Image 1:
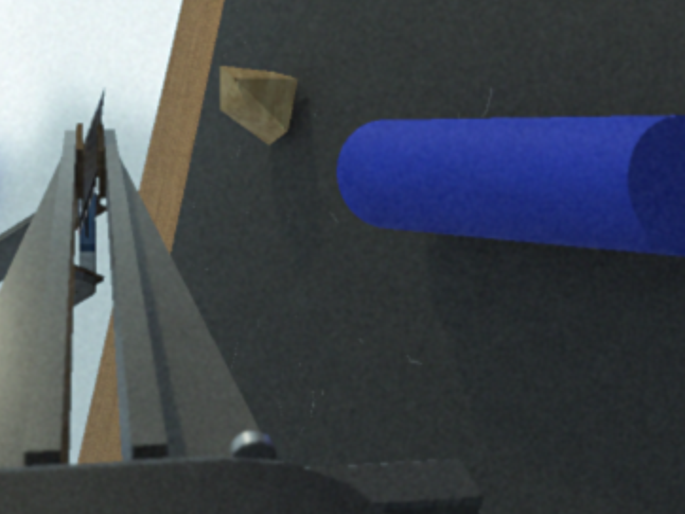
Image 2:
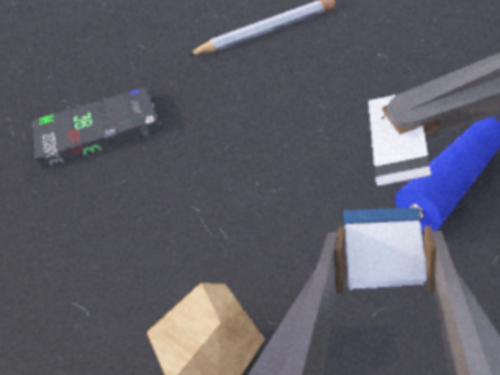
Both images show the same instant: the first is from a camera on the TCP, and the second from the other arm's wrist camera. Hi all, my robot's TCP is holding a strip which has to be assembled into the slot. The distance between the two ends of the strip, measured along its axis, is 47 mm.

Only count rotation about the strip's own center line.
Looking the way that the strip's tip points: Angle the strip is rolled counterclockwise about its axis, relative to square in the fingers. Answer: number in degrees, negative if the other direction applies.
-16
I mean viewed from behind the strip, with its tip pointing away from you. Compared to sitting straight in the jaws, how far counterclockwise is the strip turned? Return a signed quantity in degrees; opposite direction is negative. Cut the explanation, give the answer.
-16
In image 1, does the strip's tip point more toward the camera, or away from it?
Away
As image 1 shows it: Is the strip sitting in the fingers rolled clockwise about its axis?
Yes
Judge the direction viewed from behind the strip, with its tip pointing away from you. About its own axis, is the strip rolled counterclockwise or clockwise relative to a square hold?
Clockwise
